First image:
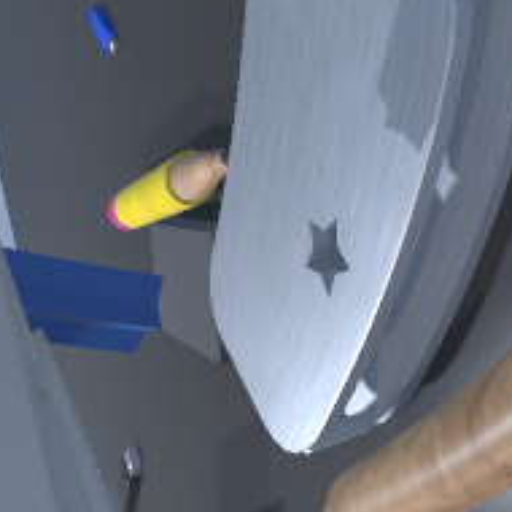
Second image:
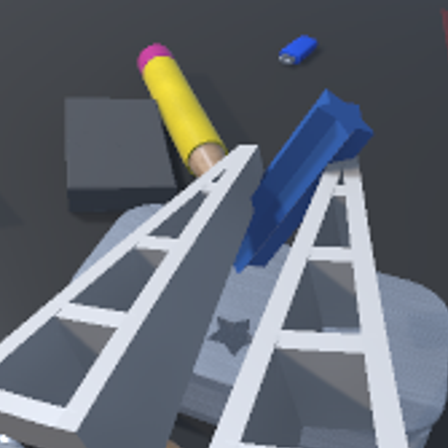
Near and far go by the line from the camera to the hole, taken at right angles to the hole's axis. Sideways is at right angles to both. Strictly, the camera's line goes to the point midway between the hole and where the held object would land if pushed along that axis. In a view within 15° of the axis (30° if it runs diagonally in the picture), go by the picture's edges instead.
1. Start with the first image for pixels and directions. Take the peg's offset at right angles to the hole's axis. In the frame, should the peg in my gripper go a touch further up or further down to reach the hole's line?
up
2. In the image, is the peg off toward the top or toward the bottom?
Bottom
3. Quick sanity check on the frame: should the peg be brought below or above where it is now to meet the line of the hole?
Above
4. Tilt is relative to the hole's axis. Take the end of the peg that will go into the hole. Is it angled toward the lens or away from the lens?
Away from the lens
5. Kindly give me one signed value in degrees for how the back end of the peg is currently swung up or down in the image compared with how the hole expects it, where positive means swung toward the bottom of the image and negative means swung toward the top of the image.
-15.5°
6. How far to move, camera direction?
2 mm away from the camera.
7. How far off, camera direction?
2 mm too close to the camera.
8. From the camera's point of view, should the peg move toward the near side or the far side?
Toward the far side.
